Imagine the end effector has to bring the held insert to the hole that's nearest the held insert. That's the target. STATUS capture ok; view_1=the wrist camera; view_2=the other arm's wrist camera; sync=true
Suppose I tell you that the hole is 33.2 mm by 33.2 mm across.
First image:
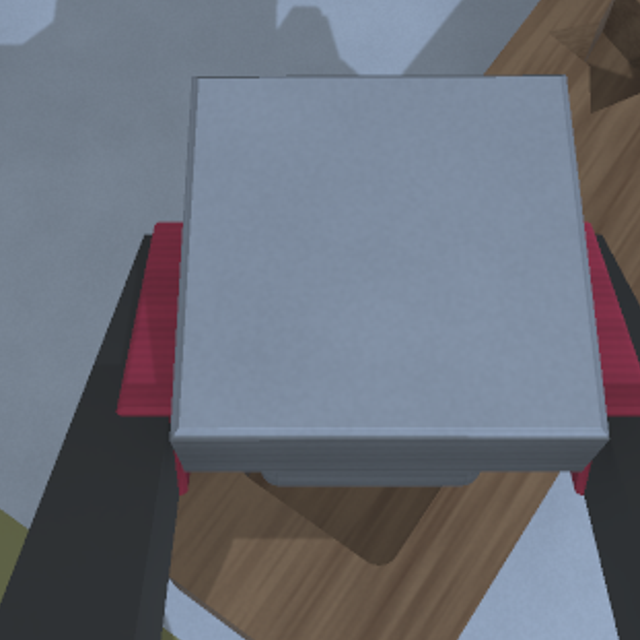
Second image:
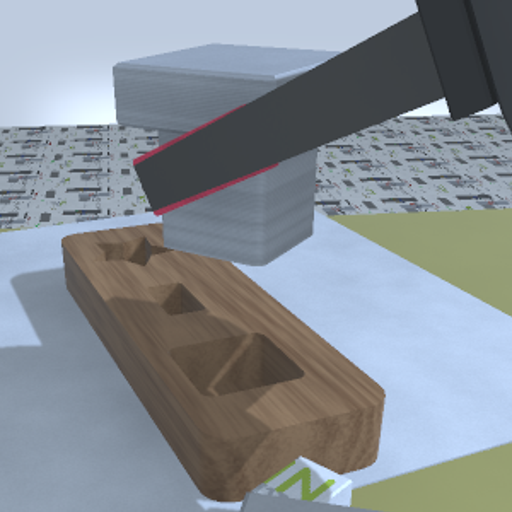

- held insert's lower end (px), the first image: (368, 380)
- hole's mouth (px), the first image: (359, 444)
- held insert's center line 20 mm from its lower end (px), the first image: (374, 329)
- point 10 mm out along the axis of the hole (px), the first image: (361, 428)
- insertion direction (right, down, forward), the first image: [0.00, 0.41, 0.91]
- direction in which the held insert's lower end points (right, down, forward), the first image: [0.01, 0.42, 0.91]
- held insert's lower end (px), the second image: (239, 239)
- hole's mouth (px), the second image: (235, 362)
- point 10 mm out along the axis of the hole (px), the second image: (235, 332)
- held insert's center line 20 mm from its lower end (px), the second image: (239, 166)
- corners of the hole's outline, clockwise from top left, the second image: (165, 349), (260, 331), (309, 376), (204, 399)
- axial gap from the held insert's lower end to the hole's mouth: 38.8 mm
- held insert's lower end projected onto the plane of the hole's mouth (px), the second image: (238, 363)
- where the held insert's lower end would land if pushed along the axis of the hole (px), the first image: (359, 450)
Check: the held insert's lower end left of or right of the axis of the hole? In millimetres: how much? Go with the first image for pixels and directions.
0.2 mm right
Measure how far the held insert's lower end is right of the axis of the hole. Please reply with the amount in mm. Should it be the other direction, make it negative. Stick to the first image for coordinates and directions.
0.2
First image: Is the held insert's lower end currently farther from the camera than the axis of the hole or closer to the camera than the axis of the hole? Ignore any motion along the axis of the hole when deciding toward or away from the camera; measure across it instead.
closer
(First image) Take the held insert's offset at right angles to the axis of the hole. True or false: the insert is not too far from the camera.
True
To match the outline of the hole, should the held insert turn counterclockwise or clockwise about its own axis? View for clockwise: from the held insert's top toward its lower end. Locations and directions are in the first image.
clockwise
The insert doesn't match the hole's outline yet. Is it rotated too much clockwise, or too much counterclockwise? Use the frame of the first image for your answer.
It's rotated too much counterclockwise.
